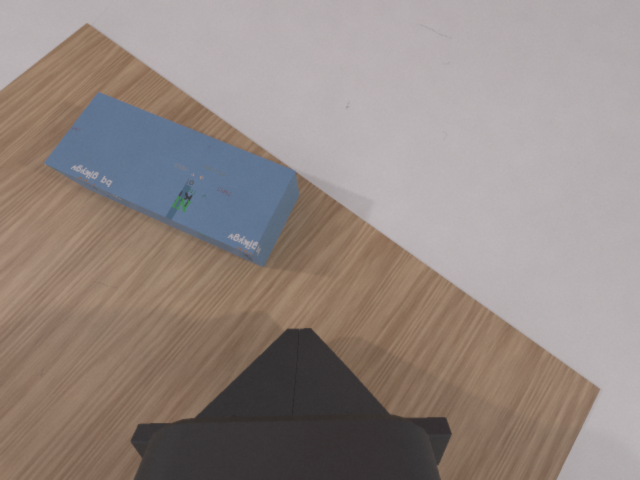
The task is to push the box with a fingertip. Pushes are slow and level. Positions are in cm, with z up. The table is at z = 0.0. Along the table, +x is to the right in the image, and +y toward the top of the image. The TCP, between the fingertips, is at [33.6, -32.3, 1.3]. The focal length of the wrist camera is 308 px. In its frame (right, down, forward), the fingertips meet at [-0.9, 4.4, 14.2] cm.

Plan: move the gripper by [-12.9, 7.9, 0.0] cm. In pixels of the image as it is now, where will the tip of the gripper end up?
[62, 179]

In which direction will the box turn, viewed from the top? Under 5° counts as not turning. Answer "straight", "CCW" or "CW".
straight
